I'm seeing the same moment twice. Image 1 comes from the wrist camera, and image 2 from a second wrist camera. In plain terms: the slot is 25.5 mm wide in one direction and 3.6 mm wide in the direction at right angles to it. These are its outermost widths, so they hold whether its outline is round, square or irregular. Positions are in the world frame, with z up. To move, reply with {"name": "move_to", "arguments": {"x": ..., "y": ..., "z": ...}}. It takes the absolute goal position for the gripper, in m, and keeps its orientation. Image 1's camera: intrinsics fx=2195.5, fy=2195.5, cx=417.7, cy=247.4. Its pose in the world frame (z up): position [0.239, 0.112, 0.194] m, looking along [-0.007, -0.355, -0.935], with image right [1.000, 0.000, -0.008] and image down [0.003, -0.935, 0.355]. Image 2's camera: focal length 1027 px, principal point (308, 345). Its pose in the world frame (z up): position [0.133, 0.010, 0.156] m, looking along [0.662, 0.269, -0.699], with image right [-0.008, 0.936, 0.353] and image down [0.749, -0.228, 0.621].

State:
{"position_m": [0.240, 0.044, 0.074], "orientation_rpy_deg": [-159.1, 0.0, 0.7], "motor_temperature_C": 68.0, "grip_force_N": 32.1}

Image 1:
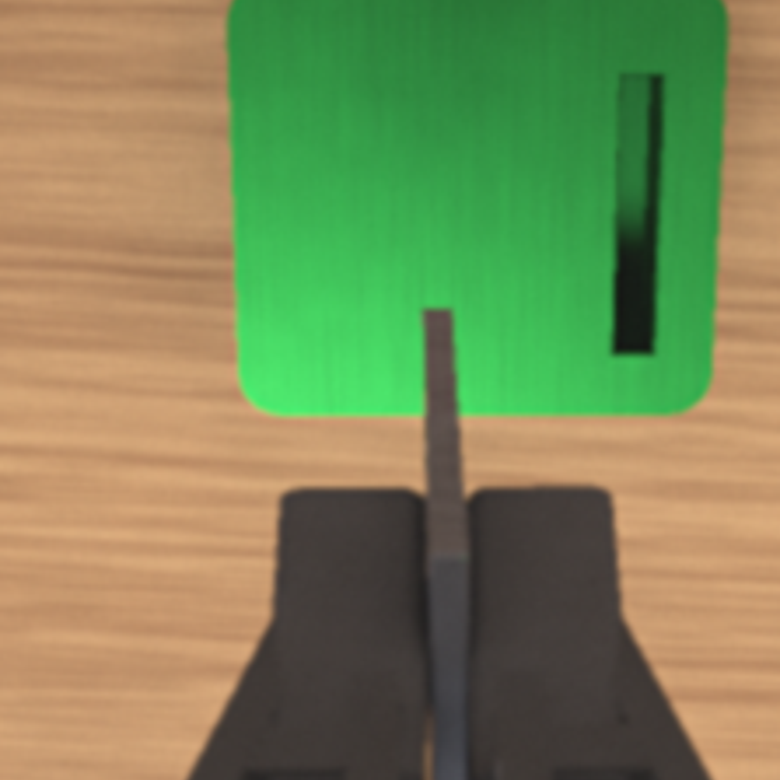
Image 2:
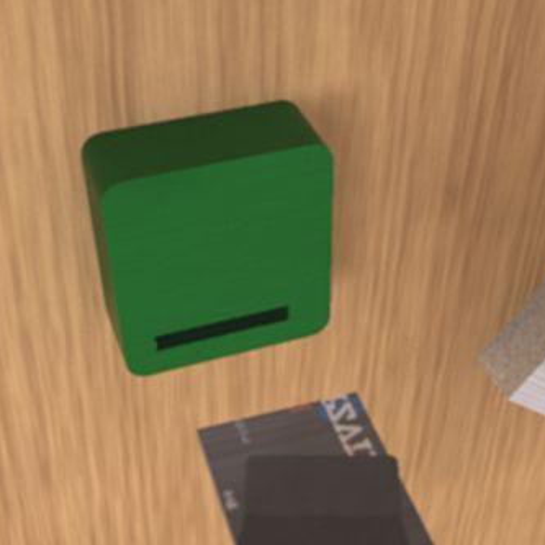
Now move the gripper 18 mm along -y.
{"name": "move_to", "arguments": {"x": 0.240, "y": 0.026, "z": 0.074}}
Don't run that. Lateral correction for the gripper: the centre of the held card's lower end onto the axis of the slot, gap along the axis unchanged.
{"name": "move_to", "arguments": {"x": 0.257, "y": 0.048, "z": 0.074}}
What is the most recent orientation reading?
[-159.1, 0.0, 0.7]
